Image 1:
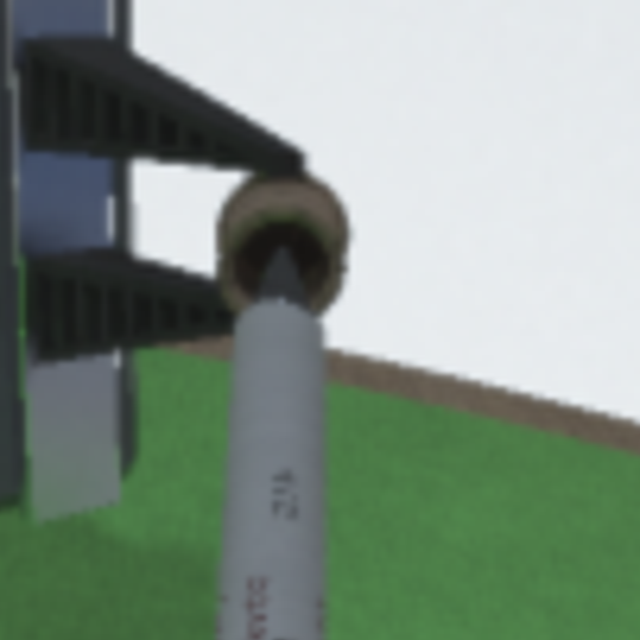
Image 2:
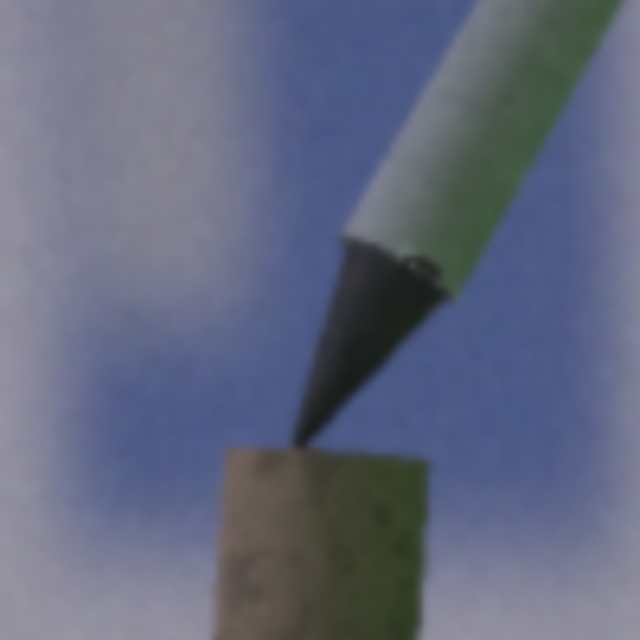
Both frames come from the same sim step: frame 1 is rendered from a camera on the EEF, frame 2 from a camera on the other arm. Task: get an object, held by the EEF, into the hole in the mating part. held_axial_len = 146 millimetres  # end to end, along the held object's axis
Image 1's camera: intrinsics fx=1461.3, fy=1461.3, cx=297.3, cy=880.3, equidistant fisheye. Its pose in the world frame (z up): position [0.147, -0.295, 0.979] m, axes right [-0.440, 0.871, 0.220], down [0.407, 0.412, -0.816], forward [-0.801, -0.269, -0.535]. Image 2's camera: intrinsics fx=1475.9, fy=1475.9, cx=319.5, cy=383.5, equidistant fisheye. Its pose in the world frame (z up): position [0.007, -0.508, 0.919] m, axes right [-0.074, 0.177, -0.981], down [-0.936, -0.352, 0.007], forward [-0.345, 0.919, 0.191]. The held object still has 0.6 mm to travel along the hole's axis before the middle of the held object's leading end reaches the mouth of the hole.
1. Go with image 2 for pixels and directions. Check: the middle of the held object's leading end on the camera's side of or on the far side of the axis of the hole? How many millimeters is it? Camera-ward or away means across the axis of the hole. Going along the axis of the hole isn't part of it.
Far side, 0.1 mm

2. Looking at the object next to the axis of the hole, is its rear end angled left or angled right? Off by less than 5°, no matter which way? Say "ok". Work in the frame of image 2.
Right

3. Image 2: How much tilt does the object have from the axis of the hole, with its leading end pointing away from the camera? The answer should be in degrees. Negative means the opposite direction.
0.4
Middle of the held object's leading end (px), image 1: (282, 249)
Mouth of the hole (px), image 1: (281, 268)
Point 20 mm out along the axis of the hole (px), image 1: (280, 299)
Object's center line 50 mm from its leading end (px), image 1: (275, 500)
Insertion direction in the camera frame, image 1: [0.00, -0.59, 0.81]
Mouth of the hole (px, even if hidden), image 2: (327, 456)
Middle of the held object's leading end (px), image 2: (295, 448)
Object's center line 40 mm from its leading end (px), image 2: (503, 84)
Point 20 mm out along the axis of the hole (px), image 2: (341, 242)
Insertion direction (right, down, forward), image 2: [-0.06, 0.99, -0.11]
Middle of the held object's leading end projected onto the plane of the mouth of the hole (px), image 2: (294, 454)
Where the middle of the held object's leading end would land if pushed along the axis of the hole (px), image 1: (282, 248)

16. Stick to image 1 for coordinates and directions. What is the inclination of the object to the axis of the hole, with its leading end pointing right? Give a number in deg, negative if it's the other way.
0.9

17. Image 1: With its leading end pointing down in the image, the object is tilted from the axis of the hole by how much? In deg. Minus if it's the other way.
-26.1

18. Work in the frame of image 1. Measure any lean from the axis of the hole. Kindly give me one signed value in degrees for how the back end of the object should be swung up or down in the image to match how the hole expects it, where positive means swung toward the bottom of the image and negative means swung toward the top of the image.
-26.1°
